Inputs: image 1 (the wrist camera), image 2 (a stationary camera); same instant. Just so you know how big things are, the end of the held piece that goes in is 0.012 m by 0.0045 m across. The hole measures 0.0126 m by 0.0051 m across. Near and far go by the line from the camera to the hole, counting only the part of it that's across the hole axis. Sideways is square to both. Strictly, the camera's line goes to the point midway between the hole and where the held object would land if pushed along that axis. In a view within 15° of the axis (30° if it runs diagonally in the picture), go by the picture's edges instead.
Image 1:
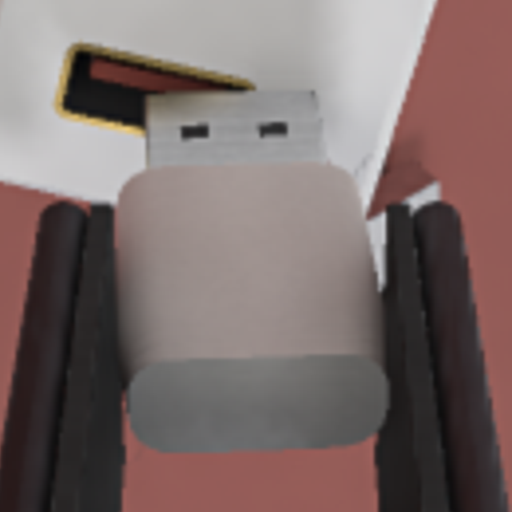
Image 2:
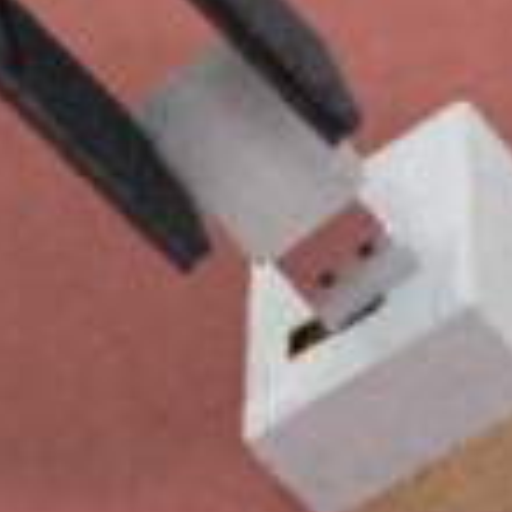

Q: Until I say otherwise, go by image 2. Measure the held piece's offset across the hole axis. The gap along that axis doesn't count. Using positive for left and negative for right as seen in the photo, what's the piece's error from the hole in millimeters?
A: -5 mm

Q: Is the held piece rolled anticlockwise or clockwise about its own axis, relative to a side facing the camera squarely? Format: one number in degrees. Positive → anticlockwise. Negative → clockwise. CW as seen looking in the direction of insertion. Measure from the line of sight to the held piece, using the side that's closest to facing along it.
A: -8

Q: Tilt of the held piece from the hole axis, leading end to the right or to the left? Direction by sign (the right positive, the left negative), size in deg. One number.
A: -2

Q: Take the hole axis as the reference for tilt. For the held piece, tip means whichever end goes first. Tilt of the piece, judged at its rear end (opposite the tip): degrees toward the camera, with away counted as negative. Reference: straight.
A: 2°

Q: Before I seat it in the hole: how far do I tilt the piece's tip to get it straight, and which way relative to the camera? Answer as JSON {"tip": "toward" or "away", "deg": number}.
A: {"tip": "toward", "deg": 2}

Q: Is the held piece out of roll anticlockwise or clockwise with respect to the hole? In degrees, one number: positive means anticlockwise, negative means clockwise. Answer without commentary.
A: 14

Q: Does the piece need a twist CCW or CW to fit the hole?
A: It needs a 14° twist CW.

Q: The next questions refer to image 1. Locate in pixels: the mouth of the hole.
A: x=154, y=99

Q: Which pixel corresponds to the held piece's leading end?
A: x=230, y=118

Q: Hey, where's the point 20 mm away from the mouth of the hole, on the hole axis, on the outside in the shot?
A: x=145, y=250

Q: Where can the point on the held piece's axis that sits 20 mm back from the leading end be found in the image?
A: x=245, y=278

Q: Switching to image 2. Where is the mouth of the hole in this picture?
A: x=334, y=318

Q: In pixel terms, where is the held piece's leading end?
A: x=372, y=291

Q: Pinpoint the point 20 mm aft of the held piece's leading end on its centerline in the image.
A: x=263, y=163

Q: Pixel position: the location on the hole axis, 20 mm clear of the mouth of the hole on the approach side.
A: x=218, y=194

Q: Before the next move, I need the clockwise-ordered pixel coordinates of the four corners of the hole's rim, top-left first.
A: x=289, y=332, x=381, y=275, x=381, y=304, x=288, y=361

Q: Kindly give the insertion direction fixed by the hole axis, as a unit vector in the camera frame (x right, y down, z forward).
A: [0.59, 0.56, 0.59]

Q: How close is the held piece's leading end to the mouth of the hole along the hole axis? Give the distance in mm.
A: 0 mm

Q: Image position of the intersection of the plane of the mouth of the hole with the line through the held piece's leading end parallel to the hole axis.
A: x=374, y=294

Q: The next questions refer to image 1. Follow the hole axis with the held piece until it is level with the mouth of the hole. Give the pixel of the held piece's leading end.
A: x=229, y=115

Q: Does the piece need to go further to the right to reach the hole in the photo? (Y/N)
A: N

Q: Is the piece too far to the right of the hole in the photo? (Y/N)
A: Y
